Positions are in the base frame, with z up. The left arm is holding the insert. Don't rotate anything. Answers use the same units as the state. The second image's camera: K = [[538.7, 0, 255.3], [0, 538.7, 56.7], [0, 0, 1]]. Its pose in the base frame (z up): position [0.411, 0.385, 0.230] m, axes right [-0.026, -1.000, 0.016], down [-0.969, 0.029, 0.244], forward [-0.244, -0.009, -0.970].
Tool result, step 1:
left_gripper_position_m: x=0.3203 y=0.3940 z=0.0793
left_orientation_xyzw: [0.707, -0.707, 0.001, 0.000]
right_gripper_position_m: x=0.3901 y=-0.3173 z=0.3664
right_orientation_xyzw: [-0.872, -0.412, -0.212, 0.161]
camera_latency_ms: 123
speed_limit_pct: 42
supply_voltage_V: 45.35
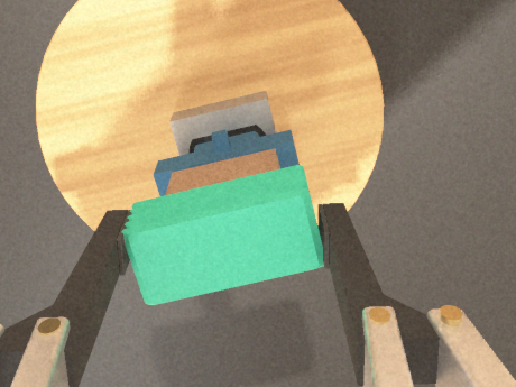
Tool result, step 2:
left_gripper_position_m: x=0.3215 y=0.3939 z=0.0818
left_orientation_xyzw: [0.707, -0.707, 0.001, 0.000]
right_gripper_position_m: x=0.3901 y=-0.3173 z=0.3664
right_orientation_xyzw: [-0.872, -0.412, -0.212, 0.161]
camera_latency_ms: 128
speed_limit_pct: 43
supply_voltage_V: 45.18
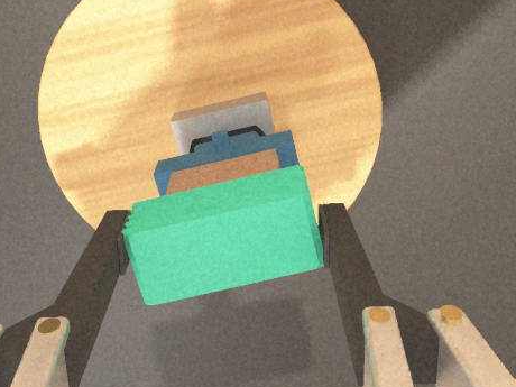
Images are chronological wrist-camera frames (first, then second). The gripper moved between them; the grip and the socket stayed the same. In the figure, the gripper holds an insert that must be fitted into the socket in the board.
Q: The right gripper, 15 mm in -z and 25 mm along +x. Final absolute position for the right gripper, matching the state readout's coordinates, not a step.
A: x=0.4151 y=-0.3173 z=0.3514
